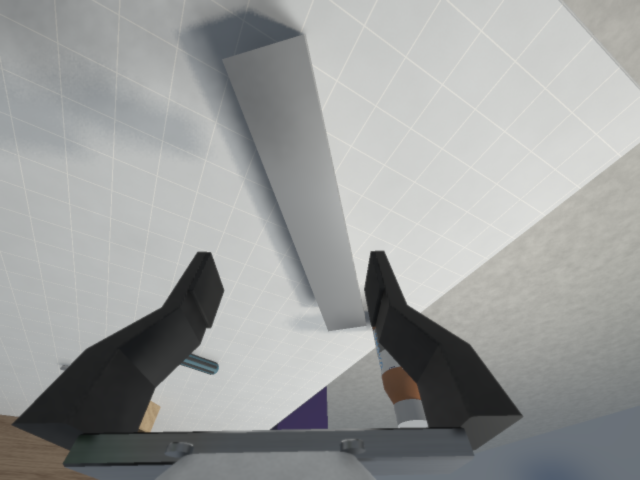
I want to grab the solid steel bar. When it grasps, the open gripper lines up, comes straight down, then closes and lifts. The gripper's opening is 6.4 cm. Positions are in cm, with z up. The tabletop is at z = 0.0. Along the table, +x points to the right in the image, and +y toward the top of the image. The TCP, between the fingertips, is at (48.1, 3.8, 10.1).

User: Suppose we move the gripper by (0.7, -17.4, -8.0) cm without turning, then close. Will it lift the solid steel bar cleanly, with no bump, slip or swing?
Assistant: No.

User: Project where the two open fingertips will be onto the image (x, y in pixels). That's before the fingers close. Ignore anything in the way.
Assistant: (285, 329) and (343, 329)

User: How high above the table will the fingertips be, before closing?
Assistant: 2.1 cm

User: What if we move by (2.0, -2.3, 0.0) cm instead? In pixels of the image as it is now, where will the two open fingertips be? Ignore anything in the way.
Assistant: (271, 305) and (401, 303)

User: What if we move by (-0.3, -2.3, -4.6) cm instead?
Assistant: (245, 245) and (347, 244)
